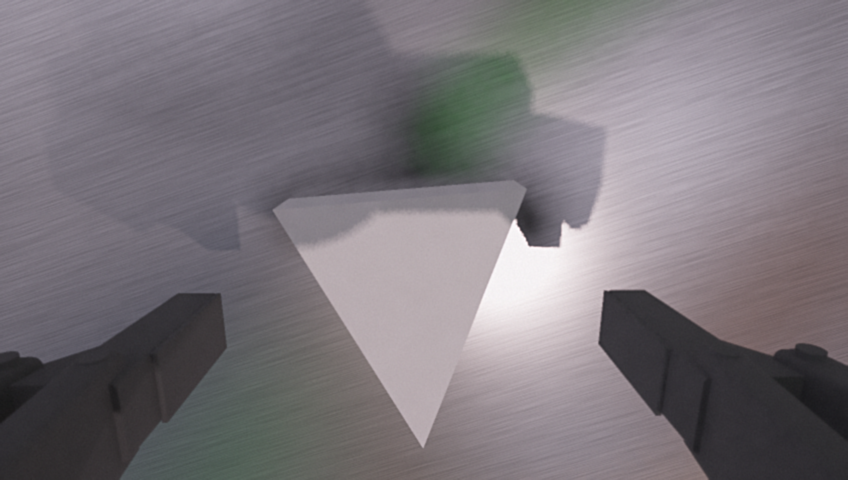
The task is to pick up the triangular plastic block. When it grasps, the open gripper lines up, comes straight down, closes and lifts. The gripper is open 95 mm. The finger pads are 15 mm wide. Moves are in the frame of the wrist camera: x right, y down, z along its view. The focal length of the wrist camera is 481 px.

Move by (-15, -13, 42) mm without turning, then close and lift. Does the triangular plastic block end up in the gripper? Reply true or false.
true

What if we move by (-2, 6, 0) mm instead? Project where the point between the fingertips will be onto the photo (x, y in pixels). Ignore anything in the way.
(406, 341)

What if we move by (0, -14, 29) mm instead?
(414, 257)

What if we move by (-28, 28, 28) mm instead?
(326, 394)

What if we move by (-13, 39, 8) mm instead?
(367, 456)
